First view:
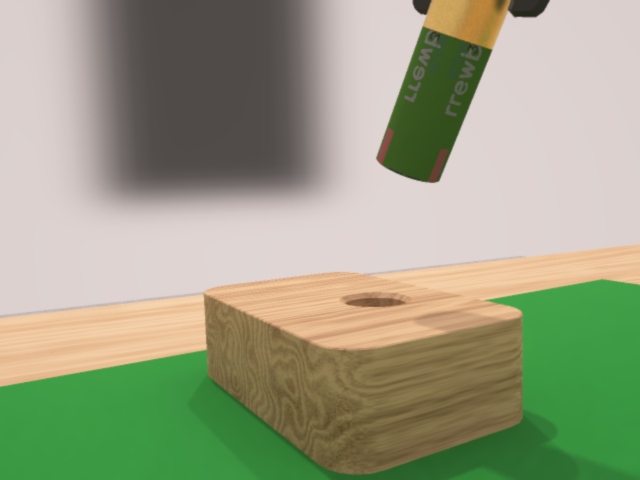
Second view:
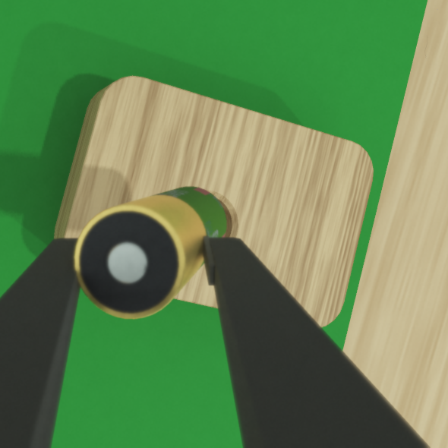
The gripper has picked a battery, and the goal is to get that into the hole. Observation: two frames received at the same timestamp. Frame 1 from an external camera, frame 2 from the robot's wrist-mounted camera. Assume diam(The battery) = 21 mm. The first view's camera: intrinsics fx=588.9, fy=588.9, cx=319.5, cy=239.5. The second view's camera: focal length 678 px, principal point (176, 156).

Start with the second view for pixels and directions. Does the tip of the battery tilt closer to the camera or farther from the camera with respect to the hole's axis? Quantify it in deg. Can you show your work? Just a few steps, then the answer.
Tip at (190, 223)
50 mm back along its center line: (152, 247)
If it were straight, that would be at (257, 243)
The difference has a component of 91.9 px closer to the camera
At about 4.46 px/mm, that's 91.9 / 4.46 = 20.6 mm
Its tail end leans asin(20.6 / 50) = 24° that way, so its tip points farther from the camera
=> 24° farther
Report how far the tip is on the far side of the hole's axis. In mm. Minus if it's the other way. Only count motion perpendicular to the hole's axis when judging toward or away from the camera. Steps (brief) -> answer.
The second view: tip at (190, 223), hole at (205, 225)
The first view: tip at (407, 169), hole at (375, 299)
Let g be the gap along the axis, d the offset away from the second view's camera, and s the offset downward in the second view
s ≈ 0.6 mm
In the second view it looks -4.2 mm out along the axis: 0.32 g + 0.95 d = -4.2
In the first view it looks 40.2 mm out along the axis: 0.98 g + 0.17 d + 0.11 s = 40.2
Solving: g = 44.3 mm, d = -19.3 mm
=> -19.3
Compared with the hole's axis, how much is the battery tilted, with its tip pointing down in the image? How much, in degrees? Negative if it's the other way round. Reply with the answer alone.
-8
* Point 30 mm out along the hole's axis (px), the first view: (373, 213)
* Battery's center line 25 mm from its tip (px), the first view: (437, 91)
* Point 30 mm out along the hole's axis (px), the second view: (234, 234)
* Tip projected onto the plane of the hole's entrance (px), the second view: (153, 211)
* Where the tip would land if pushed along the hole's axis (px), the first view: (409, 309)
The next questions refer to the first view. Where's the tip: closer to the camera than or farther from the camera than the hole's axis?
Closer
